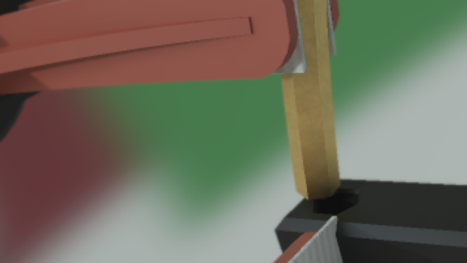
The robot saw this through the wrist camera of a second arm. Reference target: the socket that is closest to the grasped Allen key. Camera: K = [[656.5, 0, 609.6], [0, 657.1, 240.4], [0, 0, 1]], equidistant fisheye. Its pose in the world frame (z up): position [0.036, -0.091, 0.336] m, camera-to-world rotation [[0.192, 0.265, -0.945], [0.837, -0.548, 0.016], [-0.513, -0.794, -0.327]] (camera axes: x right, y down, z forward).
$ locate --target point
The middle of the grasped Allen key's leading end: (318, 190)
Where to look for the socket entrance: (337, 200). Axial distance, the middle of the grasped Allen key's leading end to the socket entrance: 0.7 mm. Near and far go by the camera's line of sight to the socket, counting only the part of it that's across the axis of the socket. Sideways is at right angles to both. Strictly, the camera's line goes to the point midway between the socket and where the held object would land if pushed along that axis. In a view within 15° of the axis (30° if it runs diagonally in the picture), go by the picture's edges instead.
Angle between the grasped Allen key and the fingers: 97 deg
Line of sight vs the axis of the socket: 64 deg
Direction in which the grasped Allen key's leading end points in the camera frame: [-0.12, 0.81, 0.57]
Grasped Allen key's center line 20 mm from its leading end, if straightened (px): (295, 97)
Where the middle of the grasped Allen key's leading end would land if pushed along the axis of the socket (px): (319, 193)
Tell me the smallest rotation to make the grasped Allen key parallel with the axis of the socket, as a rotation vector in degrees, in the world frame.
[8, -4, 0]
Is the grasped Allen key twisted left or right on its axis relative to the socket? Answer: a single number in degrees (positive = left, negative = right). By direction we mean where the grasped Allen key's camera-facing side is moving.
24
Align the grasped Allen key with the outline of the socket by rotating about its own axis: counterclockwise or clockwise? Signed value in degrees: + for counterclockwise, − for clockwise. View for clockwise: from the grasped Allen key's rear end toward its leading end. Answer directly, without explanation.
24
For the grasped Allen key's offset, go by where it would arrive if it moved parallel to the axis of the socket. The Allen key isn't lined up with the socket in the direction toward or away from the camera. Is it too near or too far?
Too far
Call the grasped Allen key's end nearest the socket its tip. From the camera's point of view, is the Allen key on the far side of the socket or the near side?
The far side
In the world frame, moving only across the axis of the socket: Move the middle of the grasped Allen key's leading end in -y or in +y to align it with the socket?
+y
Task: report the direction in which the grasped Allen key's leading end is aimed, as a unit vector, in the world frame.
[-0.35, -0.53, -0.77]
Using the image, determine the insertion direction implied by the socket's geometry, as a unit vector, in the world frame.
[-0.29, -0.42, -0.86]
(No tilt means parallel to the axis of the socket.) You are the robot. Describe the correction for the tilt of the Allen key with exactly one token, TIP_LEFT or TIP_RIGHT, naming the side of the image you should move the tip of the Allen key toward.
TIP_RIGHT
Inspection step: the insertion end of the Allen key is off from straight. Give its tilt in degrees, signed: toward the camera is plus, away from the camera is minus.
-6°
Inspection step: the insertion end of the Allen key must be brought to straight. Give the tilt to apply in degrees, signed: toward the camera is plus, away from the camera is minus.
6°
